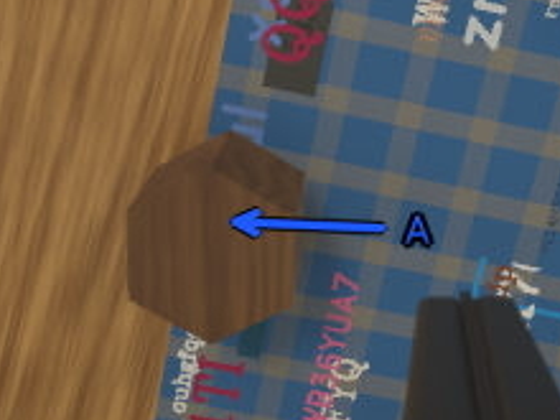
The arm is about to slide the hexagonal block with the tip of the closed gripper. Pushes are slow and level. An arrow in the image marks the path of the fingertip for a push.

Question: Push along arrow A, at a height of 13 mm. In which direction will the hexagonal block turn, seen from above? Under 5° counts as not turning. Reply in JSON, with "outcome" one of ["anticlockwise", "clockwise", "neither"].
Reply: {"outcome": "neither"}

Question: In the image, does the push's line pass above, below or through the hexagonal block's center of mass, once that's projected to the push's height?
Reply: Through it

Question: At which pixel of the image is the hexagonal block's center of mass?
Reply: (221, 232)

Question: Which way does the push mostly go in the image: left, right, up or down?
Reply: left
